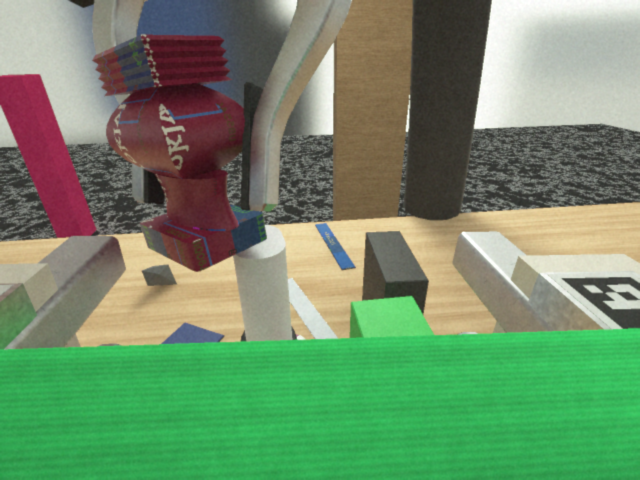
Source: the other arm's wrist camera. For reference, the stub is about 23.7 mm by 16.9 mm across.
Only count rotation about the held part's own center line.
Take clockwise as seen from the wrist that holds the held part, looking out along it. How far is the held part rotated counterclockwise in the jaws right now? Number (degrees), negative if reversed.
-15
